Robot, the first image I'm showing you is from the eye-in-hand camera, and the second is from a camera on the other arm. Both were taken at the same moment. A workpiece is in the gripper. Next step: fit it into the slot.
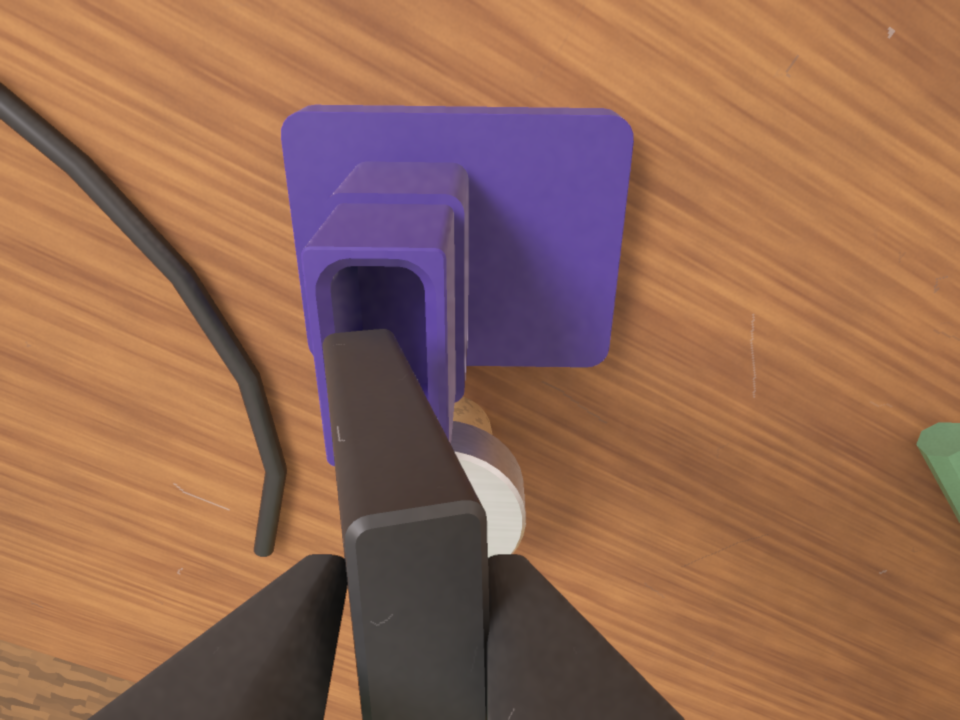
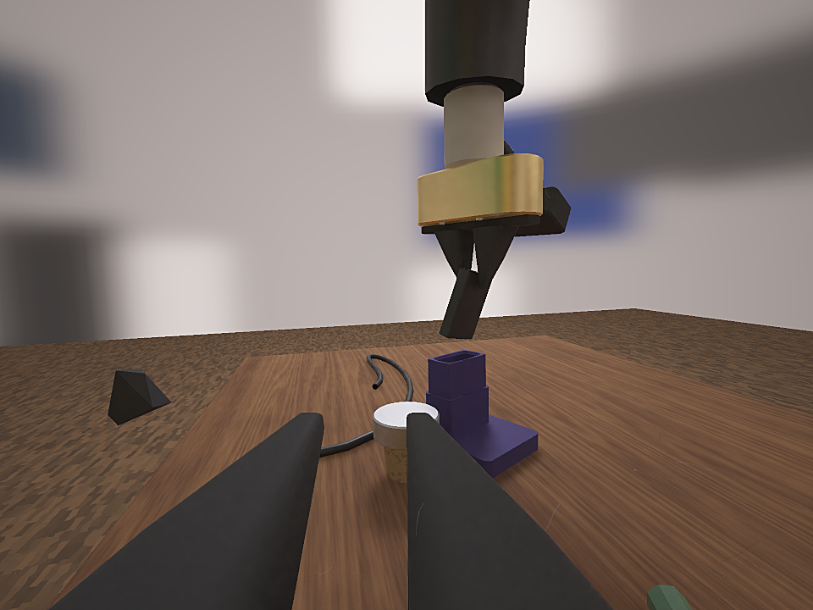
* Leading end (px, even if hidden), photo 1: (366, 427)
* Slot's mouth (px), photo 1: (381, 368)
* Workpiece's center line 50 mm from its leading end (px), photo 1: (423, 666)
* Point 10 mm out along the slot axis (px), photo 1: (371, 399)
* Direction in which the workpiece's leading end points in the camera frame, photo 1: [-0.26, -0.29, 0.92]
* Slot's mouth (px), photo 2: (457, 356)
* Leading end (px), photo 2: (455, 336)
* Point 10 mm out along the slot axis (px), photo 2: (457, 343)
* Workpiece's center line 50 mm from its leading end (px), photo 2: (476, 274)
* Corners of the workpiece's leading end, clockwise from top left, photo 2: (438, 333), (463, 335), (471, 339), (447, 338)
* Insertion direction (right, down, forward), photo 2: [0.03, 1.00, 0.09]
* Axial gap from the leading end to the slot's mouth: 16 mm
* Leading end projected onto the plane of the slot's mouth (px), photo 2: (456, 356)
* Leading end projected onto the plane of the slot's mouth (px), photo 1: (381, 375)
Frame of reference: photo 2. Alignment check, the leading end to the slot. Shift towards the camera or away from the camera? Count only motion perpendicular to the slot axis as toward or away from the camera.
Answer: Away
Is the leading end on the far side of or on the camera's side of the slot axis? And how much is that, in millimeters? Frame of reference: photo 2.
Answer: Camera's side, 1 mm
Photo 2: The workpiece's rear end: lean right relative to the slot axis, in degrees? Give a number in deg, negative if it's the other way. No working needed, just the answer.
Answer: 19
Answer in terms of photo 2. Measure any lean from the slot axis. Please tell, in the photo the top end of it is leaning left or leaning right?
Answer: right
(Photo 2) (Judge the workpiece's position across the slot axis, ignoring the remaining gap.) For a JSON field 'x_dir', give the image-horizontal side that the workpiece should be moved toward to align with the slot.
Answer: right
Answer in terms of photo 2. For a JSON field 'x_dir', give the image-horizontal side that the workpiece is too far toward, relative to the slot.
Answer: left
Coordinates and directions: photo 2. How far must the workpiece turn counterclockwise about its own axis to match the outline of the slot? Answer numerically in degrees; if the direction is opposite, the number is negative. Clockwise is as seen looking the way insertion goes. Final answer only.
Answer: -1
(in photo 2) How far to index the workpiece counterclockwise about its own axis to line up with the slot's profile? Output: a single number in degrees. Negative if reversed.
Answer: -1
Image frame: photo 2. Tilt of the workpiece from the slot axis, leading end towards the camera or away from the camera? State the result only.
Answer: Away
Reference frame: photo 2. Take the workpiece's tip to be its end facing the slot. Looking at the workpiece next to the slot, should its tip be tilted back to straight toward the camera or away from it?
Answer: Its tip should be tilted back toward the camera.
